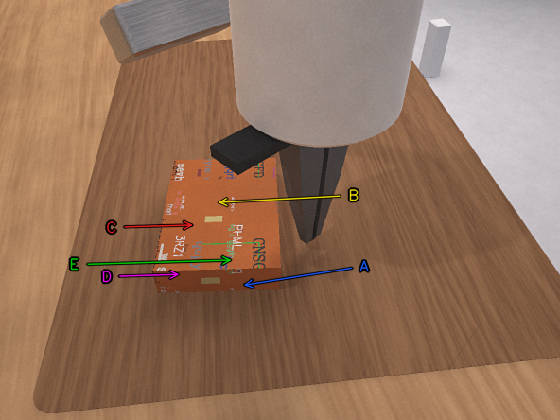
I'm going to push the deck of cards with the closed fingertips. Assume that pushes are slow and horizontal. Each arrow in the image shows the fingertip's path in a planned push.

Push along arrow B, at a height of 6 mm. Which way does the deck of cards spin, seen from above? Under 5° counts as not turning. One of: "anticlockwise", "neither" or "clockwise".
anticlockwise
